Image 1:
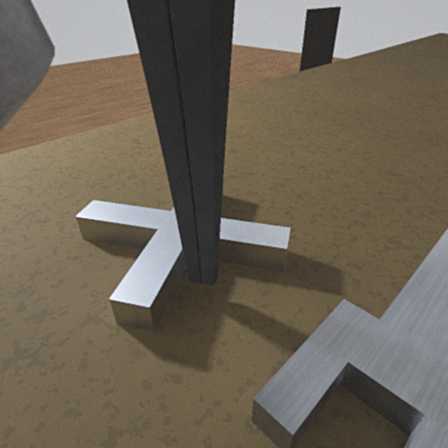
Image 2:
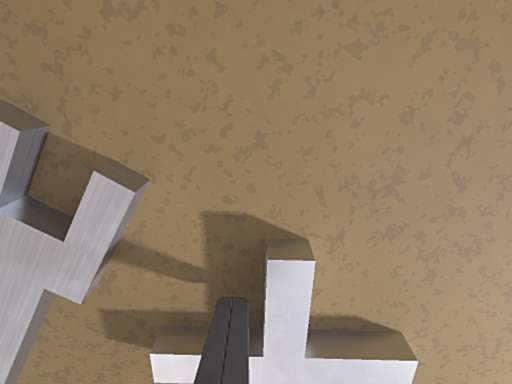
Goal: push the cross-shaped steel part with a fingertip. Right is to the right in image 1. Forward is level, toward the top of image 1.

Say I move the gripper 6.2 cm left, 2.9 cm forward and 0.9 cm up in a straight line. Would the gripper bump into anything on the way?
Yes.
